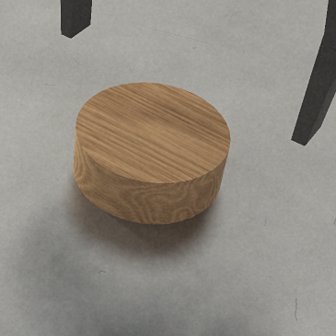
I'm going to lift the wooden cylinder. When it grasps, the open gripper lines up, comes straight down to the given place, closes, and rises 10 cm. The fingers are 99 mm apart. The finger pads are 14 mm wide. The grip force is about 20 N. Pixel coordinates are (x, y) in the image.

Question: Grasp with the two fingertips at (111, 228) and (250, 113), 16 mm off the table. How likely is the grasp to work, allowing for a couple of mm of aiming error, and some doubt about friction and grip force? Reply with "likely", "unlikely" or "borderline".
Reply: borderline
